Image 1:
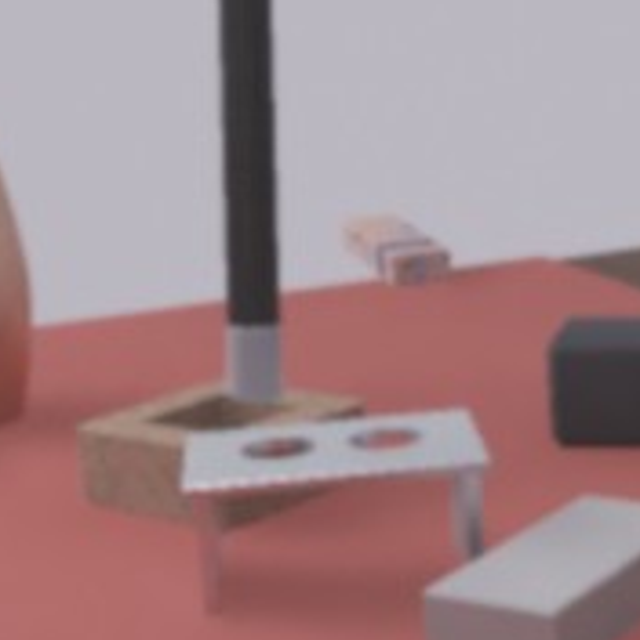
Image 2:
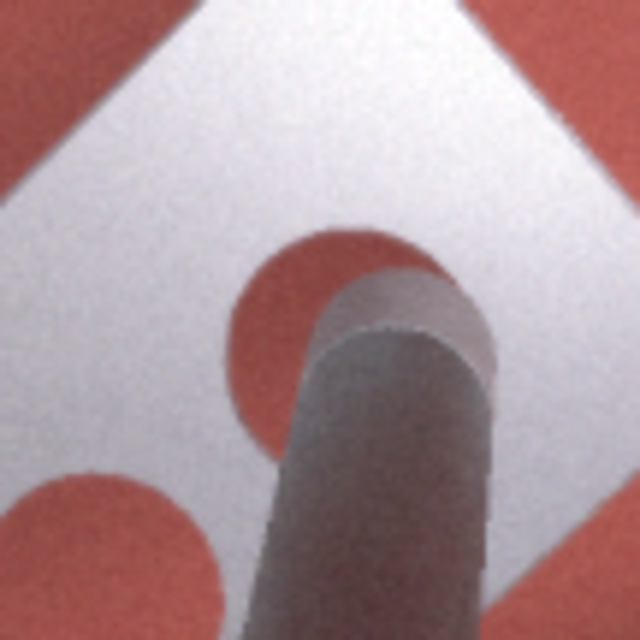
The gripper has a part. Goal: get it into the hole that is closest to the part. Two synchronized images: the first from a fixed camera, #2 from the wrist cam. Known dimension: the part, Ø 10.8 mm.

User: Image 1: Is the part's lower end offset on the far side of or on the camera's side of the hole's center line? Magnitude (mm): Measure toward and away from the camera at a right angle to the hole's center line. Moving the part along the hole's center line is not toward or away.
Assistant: Far side, 1.1 mm
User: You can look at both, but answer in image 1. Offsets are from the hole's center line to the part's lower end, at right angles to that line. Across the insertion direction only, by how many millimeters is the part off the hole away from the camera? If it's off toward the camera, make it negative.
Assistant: +1.1 mm
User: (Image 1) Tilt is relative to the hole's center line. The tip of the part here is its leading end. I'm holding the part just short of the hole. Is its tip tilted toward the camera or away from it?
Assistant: Toward the camera.
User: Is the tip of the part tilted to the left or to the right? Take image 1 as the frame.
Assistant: The tip is tilted to the left.
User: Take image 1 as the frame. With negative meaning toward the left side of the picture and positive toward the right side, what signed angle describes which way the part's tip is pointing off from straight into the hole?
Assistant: -3°
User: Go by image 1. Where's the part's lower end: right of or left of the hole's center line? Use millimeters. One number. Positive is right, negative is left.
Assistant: -3.7
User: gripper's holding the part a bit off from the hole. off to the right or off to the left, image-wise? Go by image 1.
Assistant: to the left
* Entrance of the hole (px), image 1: (278, 448)
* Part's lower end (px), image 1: (255, 397)
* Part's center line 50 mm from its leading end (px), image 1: (249, 146)
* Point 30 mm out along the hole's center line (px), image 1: (267, 300)
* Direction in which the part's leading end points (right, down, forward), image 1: [0.02, 1.00, 0.05]
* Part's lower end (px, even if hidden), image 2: (402, 360)
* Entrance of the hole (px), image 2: (352, 361)
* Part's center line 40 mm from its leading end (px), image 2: (372, 566)
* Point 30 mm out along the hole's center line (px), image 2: (320, 454)
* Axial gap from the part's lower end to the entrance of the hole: 10.3 mm
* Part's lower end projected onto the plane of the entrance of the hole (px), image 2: (410, 331)
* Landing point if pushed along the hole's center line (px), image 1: (259, 448)
